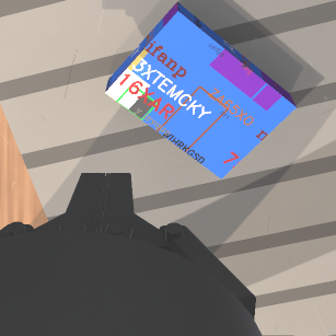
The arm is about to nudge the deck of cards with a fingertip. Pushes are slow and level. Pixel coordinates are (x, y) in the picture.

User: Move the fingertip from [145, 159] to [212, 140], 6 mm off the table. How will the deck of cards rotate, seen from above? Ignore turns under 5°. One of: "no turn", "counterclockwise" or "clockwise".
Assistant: counterclockwise
